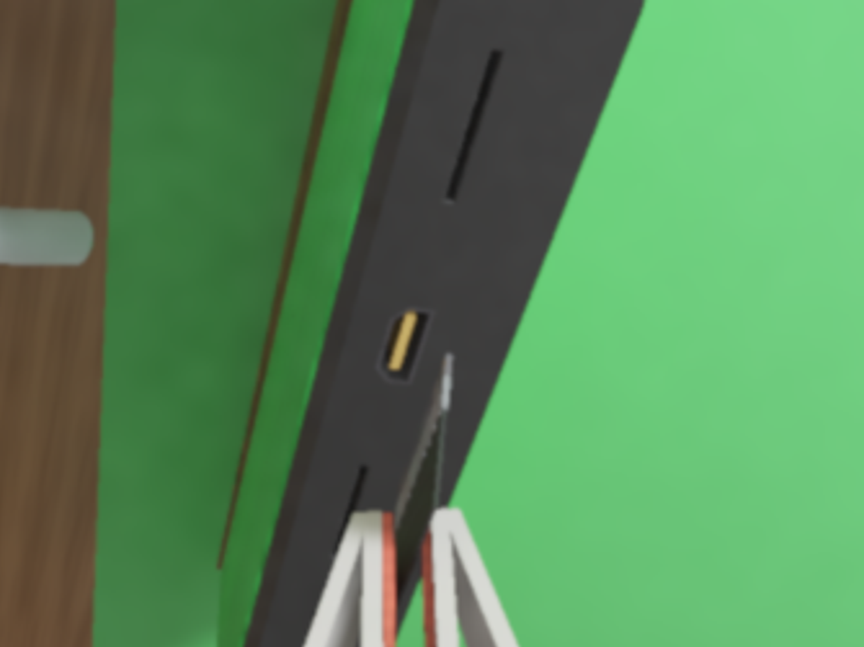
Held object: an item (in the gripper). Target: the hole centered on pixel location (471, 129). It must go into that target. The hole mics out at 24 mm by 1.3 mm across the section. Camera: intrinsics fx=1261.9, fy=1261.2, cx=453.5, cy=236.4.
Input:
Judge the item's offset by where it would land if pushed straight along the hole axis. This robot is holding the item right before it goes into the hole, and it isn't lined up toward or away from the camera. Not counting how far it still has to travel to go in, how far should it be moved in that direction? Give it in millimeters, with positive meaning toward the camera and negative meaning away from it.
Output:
+27 mm
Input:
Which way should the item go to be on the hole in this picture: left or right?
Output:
right
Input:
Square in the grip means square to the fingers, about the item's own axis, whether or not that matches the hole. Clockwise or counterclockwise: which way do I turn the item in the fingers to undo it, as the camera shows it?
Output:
counterclockwise
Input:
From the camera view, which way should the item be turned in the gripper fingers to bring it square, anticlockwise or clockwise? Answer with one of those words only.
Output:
anticlockwise
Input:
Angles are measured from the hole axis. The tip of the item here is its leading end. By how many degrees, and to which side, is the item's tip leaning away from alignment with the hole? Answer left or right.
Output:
7 degrees, right
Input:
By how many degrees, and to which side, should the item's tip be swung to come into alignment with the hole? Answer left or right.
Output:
7 degrees, left
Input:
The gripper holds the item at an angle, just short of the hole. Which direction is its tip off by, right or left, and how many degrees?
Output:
Right, 7 degrees
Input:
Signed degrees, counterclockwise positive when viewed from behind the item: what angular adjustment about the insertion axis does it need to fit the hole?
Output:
+2
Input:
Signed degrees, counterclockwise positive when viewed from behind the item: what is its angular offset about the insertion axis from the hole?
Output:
-2
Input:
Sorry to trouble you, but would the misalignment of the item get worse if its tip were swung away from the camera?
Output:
Yes
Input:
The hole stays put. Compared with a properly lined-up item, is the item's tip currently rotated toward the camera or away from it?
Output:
The tip is rotated 7° away from the camera.
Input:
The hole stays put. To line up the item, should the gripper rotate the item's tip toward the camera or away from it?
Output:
Rotate the tip 7° toward the camera.
